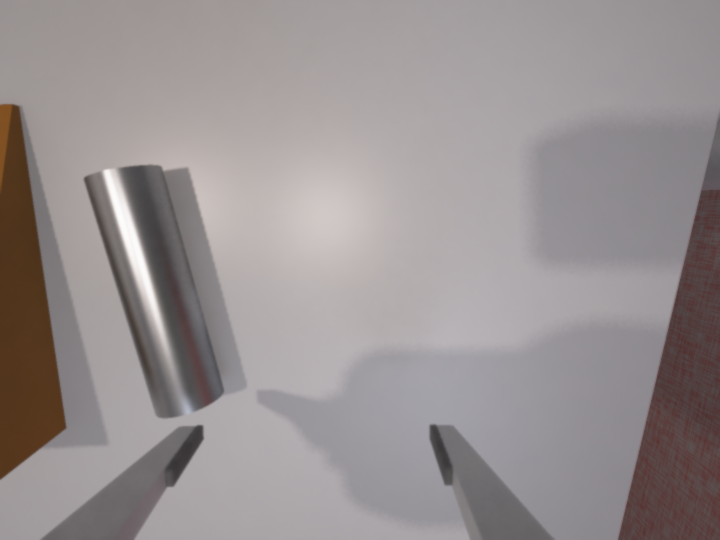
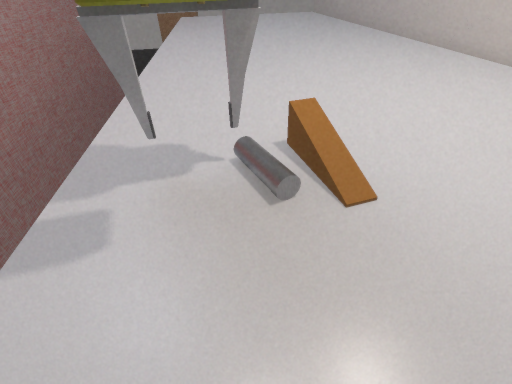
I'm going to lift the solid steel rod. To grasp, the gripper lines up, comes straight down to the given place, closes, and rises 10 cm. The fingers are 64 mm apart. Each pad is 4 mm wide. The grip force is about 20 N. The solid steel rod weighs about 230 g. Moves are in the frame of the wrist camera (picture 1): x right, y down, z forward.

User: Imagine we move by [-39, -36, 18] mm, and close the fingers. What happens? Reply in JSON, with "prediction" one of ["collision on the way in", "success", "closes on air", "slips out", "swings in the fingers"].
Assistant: {"prediction": "success"}

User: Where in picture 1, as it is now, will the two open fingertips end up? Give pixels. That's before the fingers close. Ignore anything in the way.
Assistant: [104, 298] and [302, 299]

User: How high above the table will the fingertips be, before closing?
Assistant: 9 mm

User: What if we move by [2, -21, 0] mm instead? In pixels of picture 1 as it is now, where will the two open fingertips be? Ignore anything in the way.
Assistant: [210, 357] and [435, 357]
